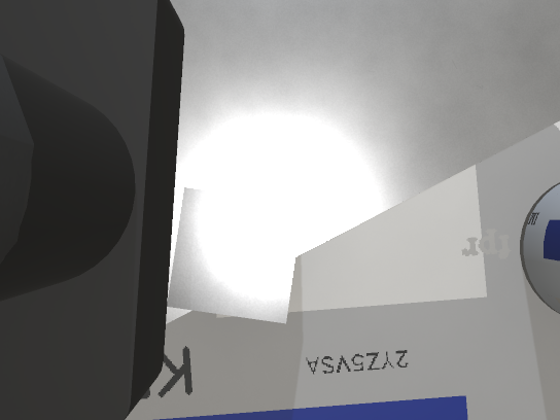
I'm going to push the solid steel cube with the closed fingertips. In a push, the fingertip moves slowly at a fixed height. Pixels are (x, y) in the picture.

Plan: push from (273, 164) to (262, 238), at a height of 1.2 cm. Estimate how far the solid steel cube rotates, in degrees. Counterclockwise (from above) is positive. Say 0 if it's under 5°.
-14
